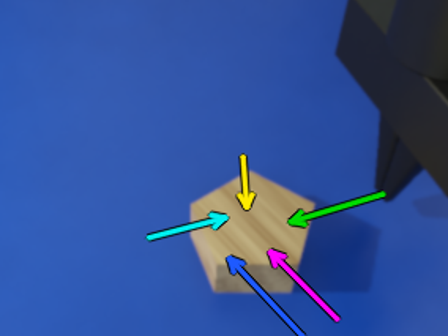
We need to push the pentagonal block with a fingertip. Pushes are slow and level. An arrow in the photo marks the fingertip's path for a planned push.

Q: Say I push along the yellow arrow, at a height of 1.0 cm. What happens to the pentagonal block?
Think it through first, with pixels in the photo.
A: The push goes from (243, 156) to (246, 207).
In the photo, it goes mostly down.
The center of mass is at (251, 235).
The push's line passes through the center of mass.
Pushing down, through the center of mass, slides it with almost no turn.
Answer: It slides along with almost no turn.
